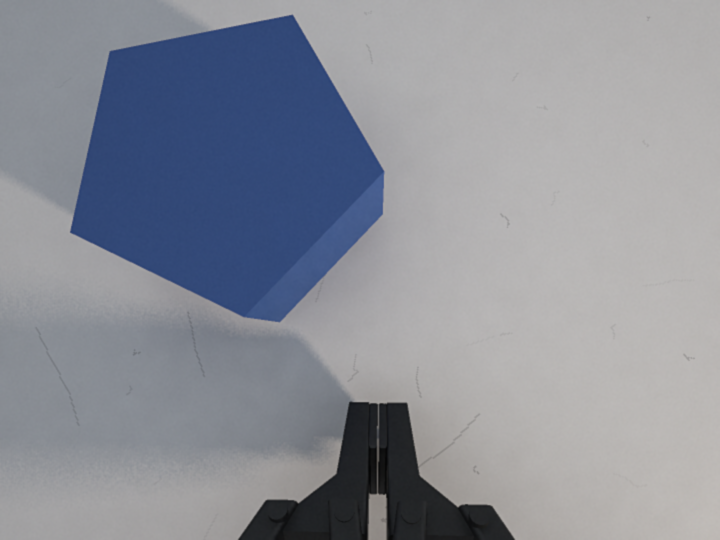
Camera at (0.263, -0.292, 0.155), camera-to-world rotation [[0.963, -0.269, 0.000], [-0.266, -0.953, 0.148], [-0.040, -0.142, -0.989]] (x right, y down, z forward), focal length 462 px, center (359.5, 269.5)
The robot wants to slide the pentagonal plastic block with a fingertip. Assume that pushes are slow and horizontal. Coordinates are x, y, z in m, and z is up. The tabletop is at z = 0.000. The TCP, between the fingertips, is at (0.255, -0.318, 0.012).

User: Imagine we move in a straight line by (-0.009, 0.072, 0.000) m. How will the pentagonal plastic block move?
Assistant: It slides, and turns counterclockwise by about 10° (seen from above).

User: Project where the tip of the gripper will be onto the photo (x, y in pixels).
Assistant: (290, 211)

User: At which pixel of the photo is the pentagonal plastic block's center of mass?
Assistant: (242, 180)

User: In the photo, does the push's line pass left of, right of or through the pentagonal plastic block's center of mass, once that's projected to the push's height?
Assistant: Right of it
